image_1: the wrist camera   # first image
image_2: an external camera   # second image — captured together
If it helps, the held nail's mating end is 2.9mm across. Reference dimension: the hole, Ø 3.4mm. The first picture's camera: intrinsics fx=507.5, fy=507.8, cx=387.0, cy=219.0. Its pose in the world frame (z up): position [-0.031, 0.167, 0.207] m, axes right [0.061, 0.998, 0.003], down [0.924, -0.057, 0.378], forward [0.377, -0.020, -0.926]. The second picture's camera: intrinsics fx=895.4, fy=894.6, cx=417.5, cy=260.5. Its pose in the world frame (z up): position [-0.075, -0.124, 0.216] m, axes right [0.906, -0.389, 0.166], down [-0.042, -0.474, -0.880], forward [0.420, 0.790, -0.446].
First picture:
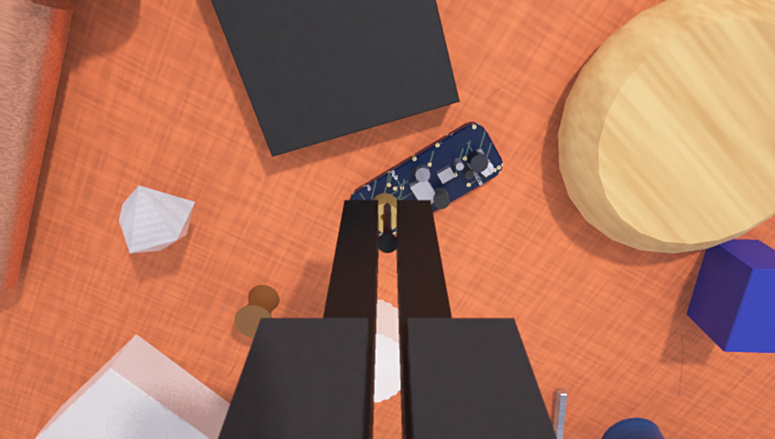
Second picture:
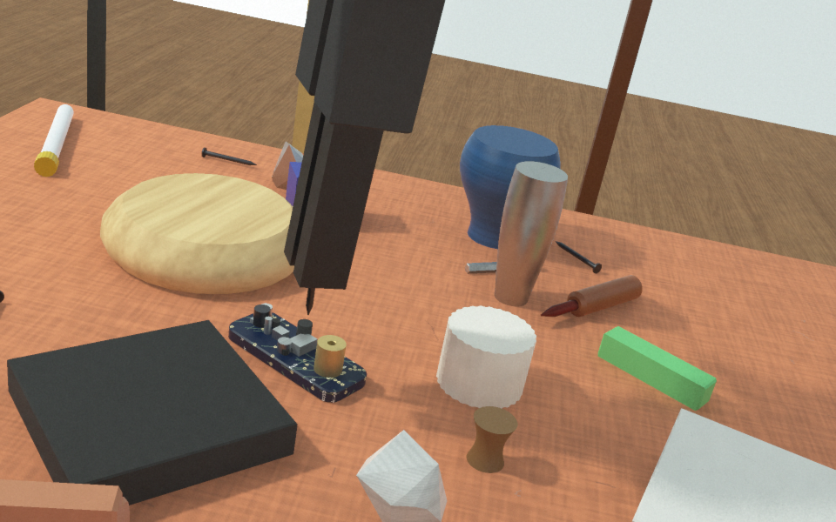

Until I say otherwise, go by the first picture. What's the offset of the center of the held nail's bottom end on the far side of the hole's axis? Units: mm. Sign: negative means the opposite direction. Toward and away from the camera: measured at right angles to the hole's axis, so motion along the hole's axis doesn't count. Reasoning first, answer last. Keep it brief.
The first picture: tip at (387, 203), hole at (384, 217)
The second picture: tip at (308, 315), hole at (331, 342)
Let g be the gap along the axis, d the offset away from the first picture's camera, and s the offset to the right in the first picture
s ≈ 0.9 mm
In the first picture it looks -5.4 mm out along the axis: 0.37 g + 0.93 d - 0.01 s = -5.4
In the second picture it looks 9.6 mm out along the axis: 0.84 g + 0.18 d + 0.51 s = 9.6
Solving: g = 13.3 mm, d = -11.1 mm
So: -11.1

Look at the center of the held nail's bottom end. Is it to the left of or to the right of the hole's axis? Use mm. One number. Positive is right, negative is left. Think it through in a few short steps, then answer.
Tip at (387, 203), hole at (384, 217)
Gap along the axis ≈ 13.2 mm
Pushed straight in, it lands at (387, 191)
Its miss has a component of 2.3 px right
Scale that way ≈ 2.54 px/mm
Offset = 2.3 / 2.54 = 0.9 mm
So: 0.9

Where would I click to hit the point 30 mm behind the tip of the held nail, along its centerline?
(387, 236)

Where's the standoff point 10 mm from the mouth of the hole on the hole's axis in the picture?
(384, 227)

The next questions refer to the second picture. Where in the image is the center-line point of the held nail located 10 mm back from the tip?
(311, 293)

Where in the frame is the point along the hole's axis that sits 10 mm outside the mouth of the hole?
(334, 322)

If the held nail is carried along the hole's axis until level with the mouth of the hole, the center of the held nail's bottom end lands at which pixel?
(304, 342)

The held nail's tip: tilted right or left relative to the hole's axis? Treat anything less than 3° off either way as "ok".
ok

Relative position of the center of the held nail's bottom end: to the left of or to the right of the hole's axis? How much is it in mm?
left, 10.9 mm

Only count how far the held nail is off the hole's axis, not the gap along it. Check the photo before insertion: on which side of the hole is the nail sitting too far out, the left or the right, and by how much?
The left, 10.9 mm
